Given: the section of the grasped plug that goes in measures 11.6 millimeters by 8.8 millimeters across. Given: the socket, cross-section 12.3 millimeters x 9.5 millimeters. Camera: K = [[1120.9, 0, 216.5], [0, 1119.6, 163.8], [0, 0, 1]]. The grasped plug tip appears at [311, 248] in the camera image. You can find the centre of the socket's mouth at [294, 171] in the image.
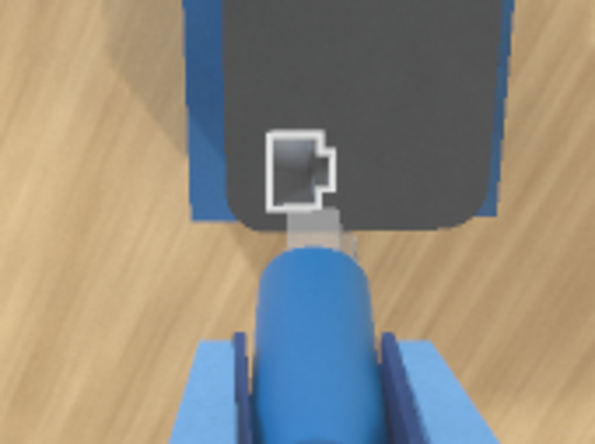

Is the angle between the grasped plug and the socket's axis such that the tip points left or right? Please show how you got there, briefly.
Tip at [311, 248]
30 mm back along its center line: [314, 373]
If it were straight, that would be at [334, 378]
The difference has a component of 18.3 px left
At about 9.5 px/mm, that's 18.3 / 9.5 = 1.9 mm
Its rear end leans asin(1.9 / 30) = 4° that way, so its tip points right
Answer: right

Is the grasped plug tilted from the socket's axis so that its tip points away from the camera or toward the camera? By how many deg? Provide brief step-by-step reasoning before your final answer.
If it were straight, the grasped plug would be seen about 28° from end-on
It's seen about 26° from end-on
Its rear end leans 28 - 26 = 2° toward the camera, so its tip points away from the camera
Answer: away, 2 degrees

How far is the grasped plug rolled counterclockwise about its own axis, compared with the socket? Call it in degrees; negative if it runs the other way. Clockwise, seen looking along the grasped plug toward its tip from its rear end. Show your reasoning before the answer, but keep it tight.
Across its tip, its midline runs from [278, 246] to [345, 249]
Matched to the socket, that would run from [278, 247] to [345, 248]
So it's rolled about 1° clockwise
Answer: -1

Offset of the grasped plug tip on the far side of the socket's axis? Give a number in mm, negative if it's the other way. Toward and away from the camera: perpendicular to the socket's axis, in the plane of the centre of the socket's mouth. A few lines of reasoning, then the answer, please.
Tip at [311, 248], socket at [294, 171]
Gap along the axis ≈ 42.0 mm
Pushed straight in, it lands at [292, 131]
Its miss has a component of 40.4 px toward the camera
Scale that way ≈ 5.55 px/mm
Offset = 40.4 / 5.55 = 7.3 mm
Answer: -7.3
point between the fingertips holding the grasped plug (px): [311, 390]
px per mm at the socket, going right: 6.0
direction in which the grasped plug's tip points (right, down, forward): [0.07, -0.37, 0.93]
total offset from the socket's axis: 7.3 mm
